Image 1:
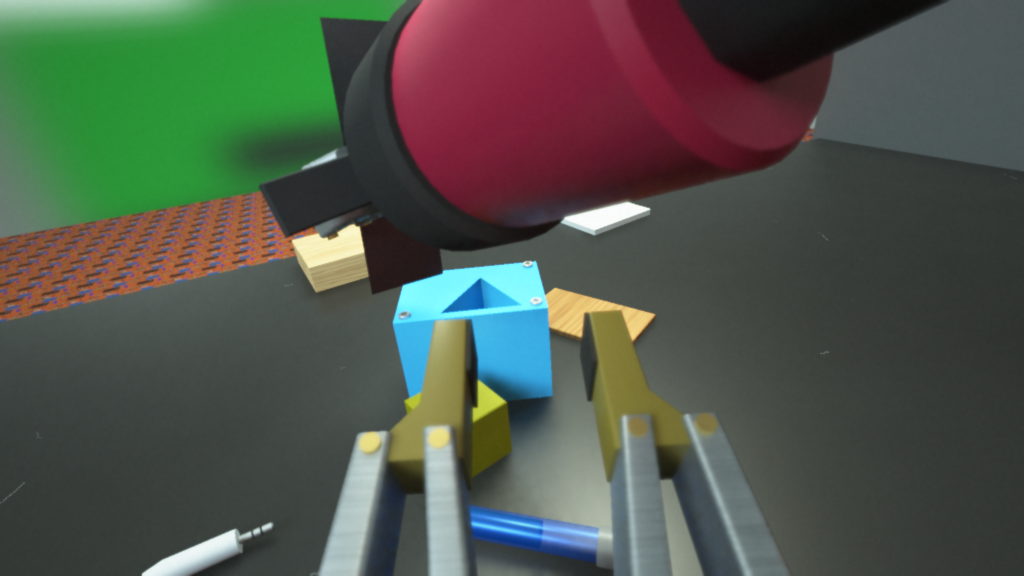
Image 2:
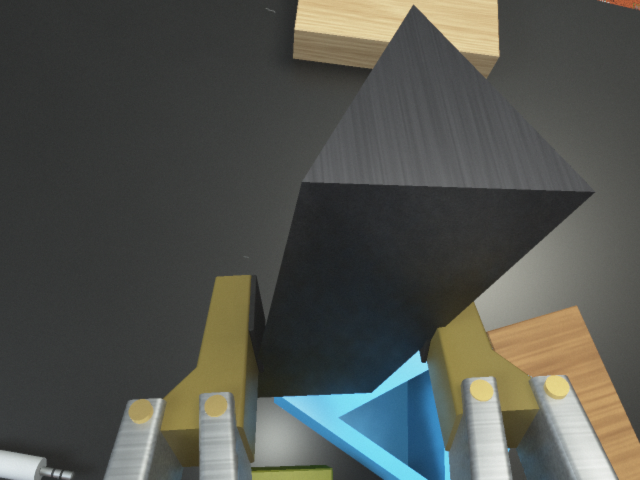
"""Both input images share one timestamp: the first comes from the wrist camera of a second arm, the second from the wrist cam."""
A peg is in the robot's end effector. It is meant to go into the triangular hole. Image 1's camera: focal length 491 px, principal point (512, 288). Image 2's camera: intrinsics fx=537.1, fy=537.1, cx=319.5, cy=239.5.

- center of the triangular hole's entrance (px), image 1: (480, 297)
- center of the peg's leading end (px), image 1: (398, 279)
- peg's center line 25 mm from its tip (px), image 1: (390, 233)
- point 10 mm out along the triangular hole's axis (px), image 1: (478, 281)
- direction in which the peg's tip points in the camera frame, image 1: [0.09, 0.95, 0.31]
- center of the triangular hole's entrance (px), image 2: (408, 422)
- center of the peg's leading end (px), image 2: (308, 359)
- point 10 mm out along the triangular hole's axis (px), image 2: (415, 421)
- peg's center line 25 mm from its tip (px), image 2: (321, 335)
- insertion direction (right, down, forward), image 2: [-0.08, 0.35, 0.93]
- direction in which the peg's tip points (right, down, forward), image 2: [-0.17, 0.47, 0.86]
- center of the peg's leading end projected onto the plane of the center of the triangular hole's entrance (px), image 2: (305, 366)
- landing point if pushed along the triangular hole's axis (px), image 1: (404, 309)
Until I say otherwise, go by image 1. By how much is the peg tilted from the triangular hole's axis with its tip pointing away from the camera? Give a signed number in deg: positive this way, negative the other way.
-10
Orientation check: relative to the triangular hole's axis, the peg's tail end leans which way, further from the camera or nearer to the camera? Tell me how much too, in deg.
10° further
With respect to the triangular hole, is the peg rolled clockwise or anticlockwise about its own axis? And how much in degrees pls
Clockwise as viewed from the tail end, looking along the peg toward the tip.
37° anticlockwise
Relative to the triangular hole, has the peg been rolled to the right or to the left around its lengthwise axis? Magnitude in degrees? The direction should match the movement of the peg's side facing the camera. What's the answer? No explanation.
37° right
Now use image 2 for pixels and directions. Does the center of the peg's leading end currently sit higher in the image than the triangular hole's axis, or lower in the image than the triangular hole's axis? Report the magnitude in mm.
19.0 mm higher
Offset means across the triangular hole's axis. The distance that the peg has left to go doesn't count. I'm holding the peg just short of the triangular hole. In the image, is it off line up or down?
up
